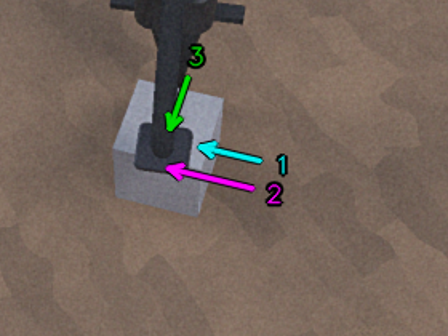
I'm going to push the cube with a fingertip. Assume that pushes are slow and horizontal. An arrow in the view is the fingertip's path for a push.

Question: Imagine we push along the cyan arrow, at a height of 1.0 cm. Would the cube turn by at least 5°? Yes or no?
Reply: Yes
